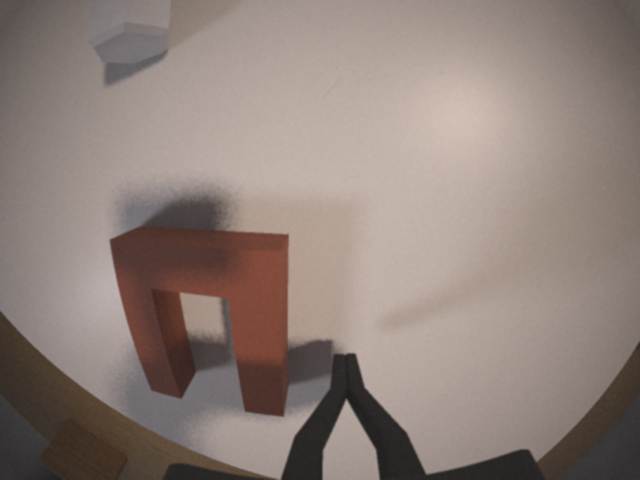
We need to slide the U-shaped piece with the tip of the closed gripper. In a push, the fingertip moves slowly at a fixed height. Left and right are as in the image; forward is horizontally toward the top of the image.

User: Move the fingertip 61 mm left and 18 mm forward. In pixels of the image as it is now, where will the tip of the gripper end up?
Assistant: (220, 327)

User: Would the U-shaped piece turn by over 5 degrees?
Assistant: No
